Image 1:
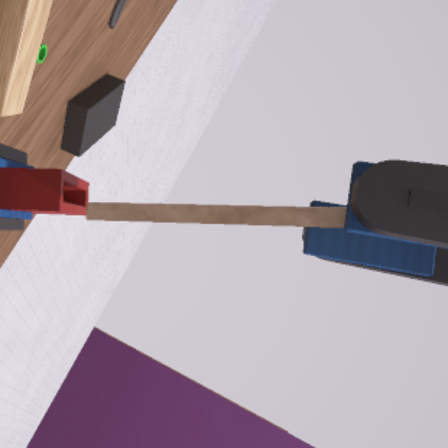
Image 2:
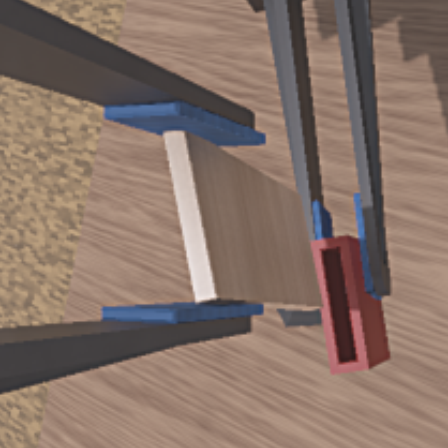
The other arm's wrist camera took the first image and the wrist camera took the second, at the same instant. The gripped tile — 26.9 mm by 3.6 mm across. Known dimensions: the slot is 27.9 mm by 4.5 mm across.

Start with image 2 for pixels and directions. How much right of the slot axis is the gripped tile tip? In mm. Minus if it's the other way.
-6.1

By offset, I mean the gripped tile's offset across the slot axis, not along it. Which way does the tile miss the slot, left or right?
left

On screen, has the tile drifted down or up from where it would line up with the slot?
Up

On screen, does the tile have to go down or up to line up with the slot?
Down

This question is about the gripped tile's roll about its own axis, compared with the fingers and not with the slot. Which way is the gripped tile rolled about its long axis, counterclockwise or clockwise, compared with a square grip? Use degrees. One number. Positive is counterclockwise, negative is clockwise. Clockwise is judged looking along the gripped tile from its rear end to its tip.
14

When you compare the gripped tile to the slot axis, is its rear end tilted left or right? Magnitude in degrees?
0°

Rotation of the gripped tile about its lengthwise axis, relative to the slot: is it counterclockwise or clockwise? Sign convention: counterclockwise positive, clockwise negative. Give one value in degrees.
3

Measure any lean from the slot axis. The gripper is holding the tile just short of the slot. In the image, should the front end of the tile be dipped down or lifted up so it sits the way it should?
up

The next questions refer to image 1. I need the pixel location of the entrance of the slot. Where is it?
(76, 195)

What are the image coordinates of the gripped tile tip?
(99, 210)

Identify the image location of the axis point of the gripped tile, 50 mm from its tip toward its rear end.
(341, 216)

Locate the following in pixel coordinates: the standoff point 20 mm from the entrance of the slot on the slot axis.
(156, 198)

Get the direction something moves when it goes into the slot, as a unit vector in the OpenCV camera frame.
[-0.98, -0.05, 0.19]

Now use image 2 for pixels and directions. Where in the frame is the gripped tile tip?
(305, 252)

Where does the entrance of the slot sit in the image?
(339, 304)

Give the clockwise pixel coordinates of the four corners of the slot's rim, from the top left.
(321, 249), (338, 246), (357, 360), (339, 363)

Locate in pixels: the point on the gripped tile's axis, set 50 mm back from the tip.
(223, 225)

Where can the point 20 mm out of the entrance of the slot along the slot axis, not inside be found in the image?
(316, 306)

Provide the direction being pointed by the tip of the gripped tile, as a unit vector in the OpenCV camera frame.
[0.21, 0.05, 0.98]

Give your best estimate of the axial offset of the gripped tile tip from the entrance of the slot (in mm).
8.4 mm

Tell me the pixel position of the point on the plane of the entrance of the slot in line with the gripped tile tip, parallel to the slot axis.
(314, 254)

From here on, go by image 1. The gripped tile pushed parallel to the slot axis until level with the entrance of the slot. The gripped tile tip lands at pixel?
(63, 208)

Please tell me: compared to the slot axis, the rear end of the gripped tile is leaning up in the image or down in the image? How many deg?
Up, 1°

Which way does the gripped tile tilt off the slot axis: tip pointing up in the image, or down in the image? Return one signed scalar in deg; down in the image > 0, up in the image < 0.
1

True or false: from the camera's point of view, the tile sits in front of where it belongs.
True

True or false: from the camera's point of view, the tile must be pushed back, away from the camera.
True
